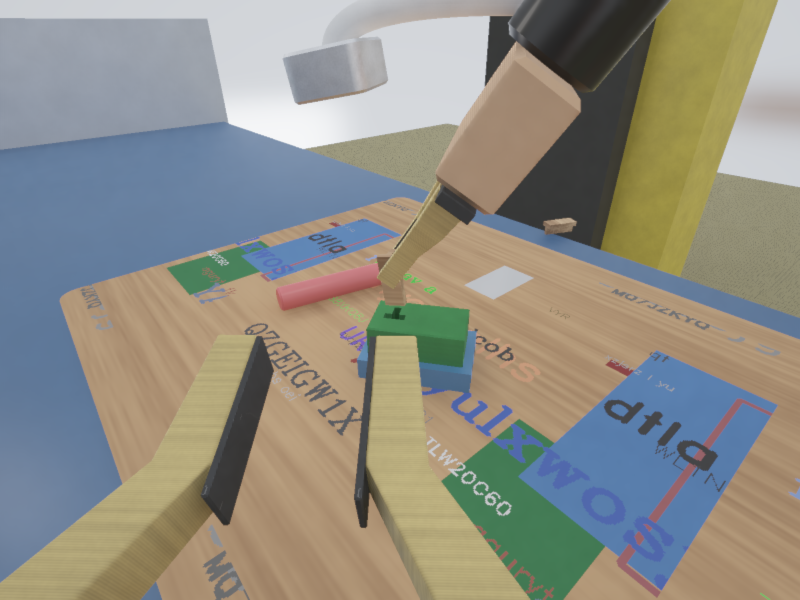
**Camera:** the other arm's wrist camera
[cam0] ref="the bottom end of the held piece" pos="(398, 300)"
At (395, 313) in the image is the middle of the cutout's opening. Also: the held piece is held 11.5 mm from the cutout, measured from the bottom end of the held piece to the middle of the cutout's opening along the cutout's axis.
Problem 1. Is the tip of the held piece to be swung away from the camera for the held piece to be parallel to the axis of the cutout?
Yes
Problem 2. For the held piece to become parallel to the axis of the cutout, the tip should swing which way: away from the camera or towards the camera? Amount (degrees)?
Away, 5 degrees
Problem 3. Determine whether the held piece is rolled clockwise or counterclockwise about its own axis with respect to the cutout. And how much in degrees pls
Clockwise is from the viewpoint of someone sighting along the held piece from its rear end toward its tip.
Clockwise, 9 degrees
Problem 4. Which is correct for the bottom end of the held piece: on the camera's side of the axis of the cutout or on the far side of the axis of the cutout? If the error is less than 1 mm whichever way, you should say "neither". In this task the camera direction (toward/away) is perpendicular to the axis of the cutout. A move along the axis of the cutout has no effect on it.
Camera's side
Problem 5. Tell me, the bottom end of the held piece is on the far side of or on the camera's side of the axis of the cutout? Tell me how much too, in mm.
Camera's side, 3 mm
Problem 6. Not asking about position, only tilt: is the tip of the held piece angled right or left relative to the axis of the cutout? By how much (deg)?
Right, 8 degrees
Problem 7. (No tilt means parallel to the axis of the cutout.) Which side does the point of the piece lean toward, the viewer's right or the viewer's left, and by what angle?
The viewer's right, 8°
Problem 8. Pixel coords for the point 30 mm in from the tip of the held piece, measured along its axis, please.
(390, 256)
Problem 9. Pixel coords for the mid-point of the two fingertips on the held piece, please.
(391, 269)
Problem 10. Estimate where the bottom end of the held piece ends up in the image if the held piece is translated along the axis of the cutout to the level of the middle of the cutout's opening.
(399, 315)
